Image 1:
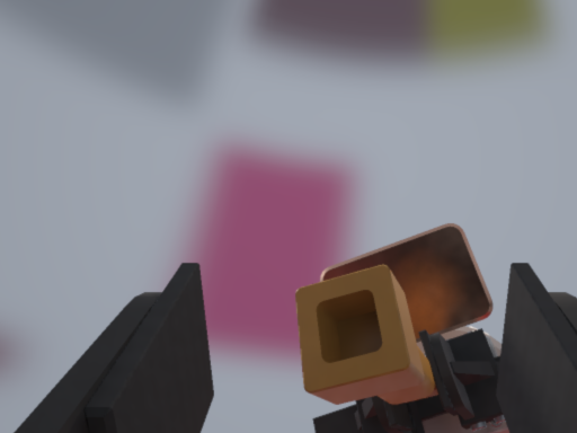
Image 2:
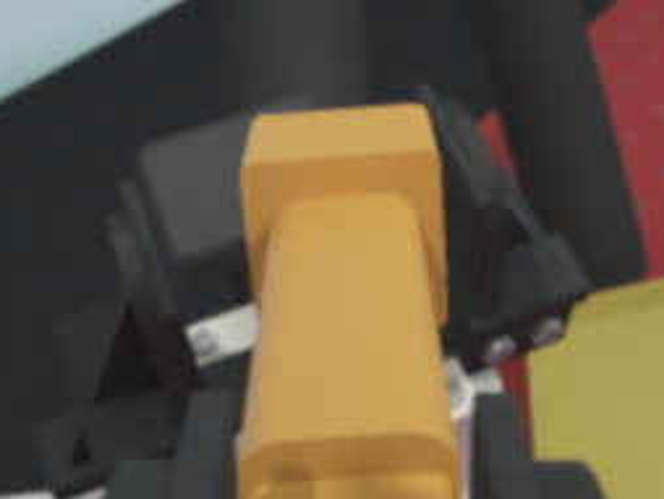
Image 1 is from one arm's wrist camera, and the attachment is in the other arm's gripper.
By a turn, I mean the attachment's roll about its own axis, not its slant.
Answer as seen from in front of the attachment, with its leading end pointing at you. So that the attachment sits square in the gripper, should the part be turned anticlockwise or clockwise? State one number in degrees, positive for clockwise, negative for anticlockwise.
-4

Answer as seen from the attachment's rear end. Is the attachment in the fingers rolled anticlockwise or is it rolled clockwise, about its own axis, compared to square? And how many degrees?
4° anticlockwise
